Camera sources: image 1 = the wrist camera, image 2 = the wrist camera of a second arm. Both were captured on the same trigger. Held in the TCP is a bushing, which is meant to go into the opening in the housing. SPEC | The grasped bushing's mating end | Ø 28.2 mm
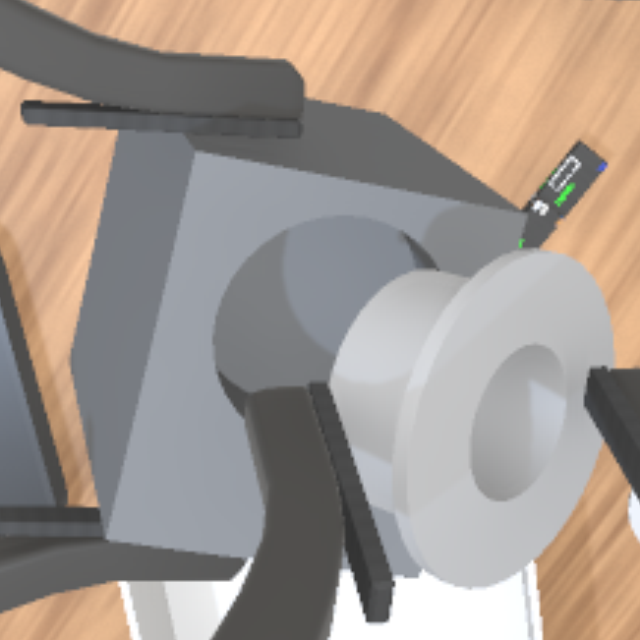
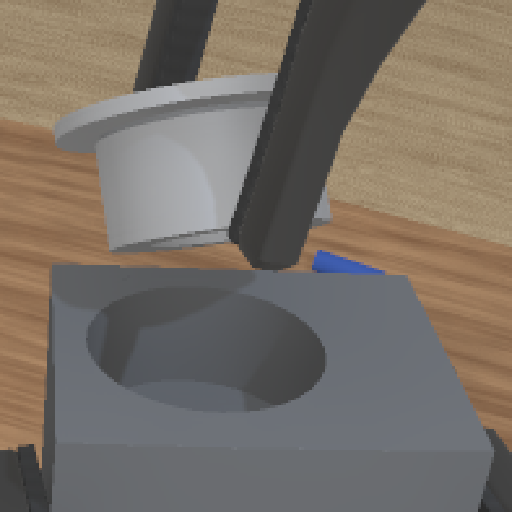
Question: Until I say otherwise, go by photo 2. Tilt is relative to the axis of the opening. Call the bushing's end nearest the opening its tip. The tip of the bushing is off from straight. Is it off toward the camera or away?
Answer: toward
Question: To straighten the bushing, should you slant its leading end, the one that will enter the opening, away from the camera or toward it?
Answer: away
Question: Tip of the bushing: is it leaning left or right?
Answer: Right.
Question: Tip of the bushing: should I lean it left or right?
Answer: Left.
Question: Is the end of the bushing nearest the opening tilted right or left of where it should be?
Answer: right
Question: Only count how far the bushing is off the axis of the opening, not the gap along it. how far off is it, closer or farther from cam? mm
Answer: farther, 6.6 mm
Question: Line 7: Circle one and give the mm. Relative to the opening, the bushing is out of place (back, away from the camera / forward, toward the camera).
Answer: Back, away from the camera, 6.6 mm
